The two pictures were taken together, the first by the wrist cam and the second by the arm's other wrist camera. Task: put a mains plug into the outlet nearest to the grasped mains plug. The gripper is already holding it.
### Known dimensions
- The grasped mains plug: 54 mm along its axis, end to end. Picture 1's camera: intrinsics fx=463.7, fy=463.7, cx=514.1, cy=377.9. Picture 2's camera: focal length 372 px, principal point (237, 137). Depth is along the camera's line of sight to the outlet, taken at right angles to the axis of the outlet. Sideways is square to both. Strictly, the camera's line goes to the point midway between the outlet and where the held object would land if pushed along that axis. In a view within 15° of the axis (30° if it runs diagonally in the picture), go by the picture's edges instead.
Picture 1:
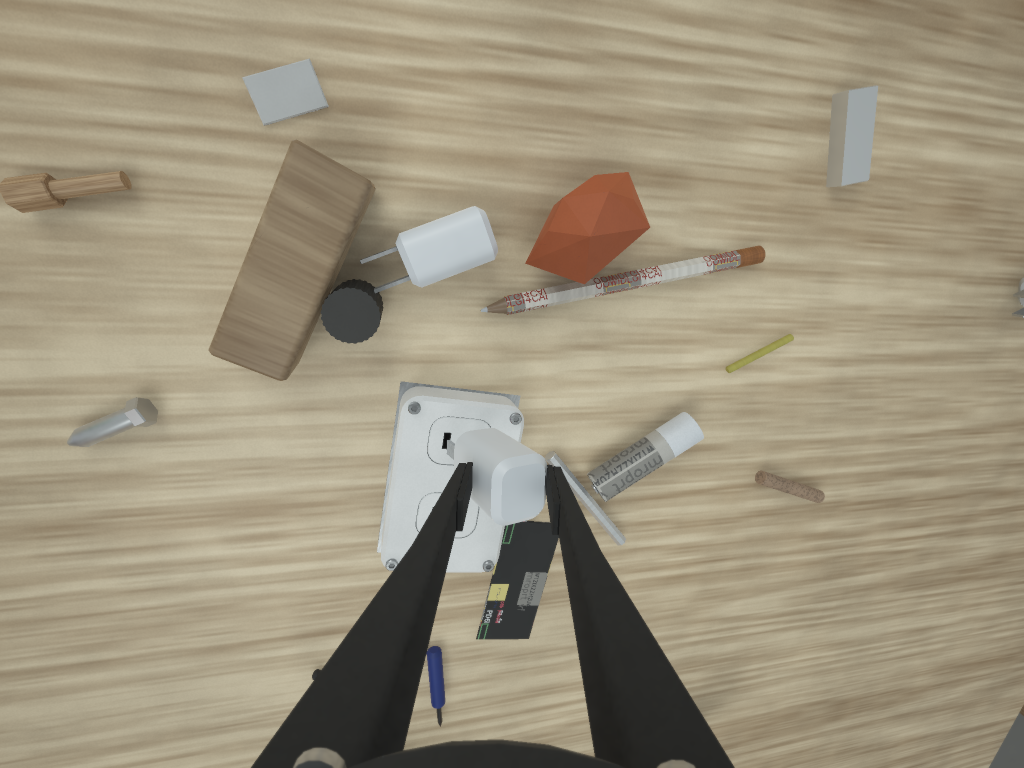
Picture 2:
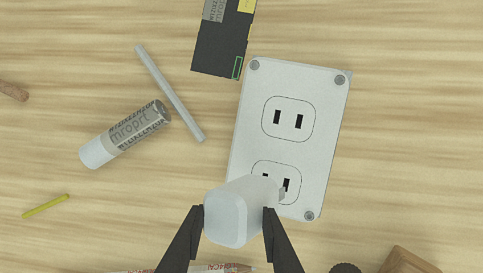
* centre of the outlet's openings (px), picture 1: (460, 442)
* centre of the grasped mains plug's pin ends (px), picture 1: (461, 444)
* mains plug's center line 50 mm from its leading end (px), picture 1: (517, 487)
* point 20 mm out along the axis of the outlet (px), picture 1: (466, 458)
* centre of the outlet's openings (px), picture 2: (274, 182)
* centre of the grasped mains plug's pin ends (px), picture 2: (273, 190)
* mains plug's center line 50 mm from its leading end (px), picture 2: (226, 217)
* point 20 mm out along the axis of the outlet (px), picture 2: (269, 191)
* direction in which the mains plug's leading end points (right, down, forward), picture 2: [0.50, -0.12, 0.86]
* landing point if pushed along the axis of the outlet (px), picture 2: (275, 186)
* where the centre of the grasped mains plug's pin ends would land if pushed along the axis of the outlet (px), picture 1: (458, 437)
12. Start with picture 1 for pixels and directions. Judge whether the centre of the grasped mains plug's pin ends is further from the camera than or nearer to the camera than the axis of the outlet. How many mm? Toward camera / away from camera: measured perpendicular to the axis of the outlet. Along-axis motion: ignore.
nearer, 2.3 mm
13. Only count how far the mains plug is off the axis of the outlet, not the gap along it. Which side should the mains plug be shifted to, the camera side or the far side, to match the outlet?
The far side, 2.3 mm.
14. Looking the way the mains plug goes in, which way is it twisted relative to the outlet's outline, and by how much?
Counterclockwise, 8°
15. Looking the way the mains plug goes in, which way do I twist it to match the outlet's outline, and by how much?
Clockwise, 8°
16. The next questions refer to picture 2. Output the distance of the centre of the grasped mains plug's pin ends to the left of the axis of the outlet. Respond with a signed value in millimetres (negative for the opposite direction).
-1.6
